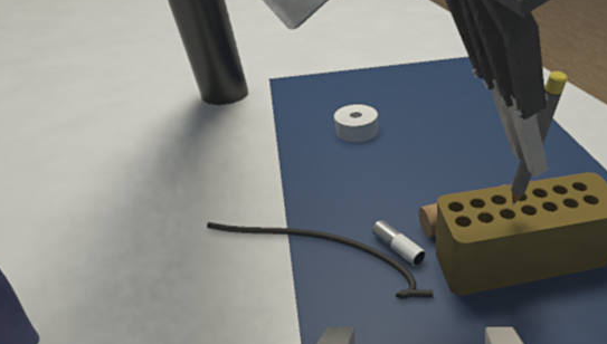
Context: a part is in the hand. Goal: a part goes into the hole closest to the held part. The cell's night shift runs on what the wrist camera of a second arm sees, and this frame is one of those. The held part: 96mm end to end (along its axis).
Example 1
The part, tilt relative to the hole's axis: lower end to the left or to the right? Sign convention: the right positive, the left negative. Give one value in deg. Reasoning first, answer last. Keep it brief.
Lower end at (512, 205)
50 mm back along its center line: (533, 145)
If it were straight, that would be at (524, 142)
The difference has a component of 10.1 px to the right
At about 1.65 px/mm, that's 10.1 / 1.65 = 6.1 mm
Its upper end leans asin(6.1 / 50) = 7° that way, so its lower end points to the left
Final answer: -7
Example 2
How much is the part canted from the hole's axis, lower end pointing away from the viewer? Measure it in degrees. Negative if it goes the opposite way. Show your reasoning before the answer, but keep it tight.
If it were straight, the part would be seen about 52° from end-on
It's seen about 51° from end-on
Its upper end leans 52 - 51 = 1° toward the viewer, so its lower end points away from the viewer
Final answer: 1
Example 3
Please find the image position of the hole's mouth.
(507, 213)
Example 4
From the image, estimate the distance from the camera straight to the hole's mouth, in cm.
33.3 cm
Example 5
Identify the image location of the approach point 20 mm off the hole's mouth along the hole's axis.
(511, 191)
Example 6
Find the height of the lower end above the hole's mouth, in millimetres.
10.7
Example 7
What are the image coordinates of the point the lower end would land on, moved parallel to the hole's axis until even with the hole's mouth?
(510, 217)
